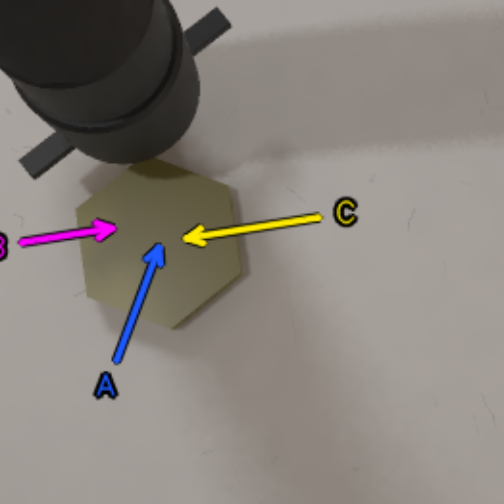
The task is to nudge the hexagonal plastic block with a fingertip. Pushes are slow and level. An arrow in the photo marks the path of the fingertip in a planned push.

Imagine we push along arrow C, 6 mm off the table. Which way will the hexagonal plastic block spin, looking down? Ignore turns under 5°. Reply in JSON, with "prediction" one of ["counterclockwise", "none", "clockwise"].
{"prediction": "none"}

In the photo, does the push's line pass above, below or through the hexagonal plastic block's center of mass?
Through it

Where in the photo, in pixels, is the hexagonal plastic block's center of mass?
[160, 242]

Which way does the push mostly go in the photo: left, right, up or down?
left

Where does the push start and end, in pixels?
From [318, 217] to [187, 238]
